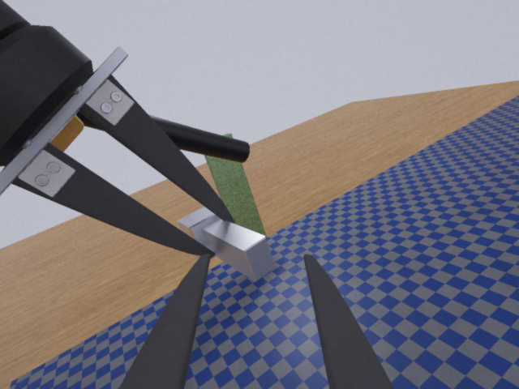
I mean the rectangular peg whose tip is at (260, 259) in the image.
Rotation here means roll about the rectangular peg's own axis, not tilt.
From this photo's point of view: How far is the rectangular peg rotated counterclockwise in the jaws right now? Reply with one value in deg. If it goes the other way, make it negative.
-29
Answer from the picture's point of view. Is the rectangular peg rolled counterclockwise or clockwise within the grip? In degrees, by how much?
29° clockwise
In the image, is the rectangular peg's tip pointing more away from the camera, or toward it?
Toward
